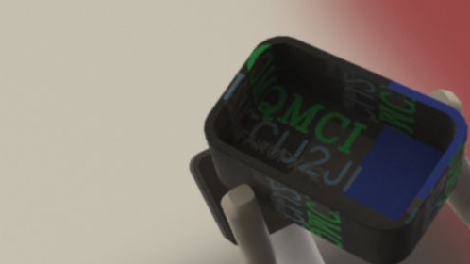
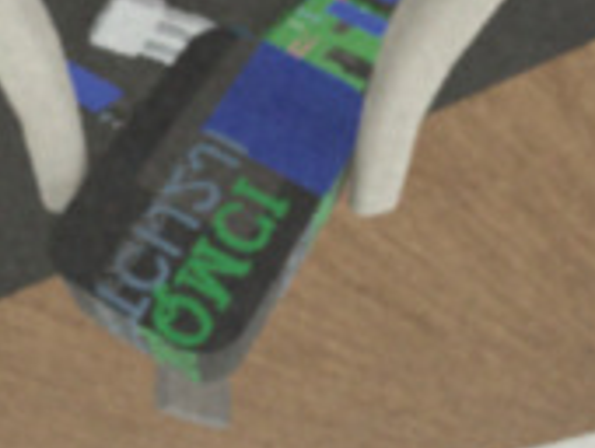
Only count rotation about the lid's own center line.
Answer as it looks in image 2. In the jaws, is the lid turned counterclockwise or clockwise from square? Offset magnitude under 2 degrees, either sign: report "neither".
clockwise
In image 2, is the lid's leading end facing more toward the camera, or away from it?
away
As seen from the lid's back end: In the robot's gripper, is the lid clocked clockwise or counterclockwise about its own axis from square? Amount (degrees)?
31 degrees clockwise
